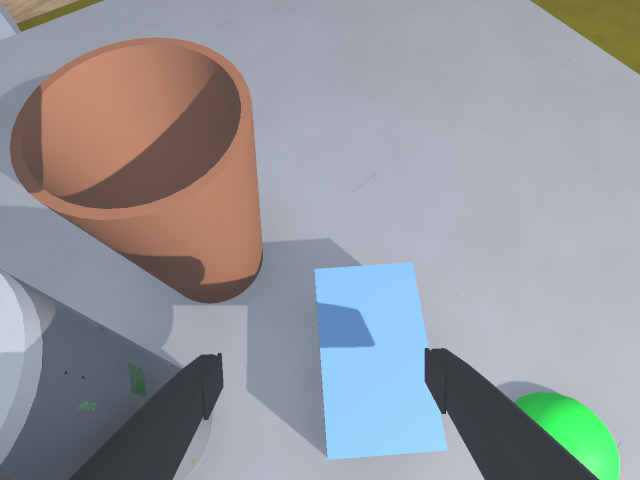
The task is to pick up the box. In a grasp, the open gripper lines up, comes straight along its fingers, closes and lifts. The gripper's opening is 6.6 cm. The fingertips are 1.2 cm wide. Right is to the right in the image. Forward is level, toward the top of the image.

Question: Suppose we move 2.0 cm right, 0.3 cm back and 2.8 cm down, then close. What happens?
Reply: It's held firmly, and lifts cleanly.
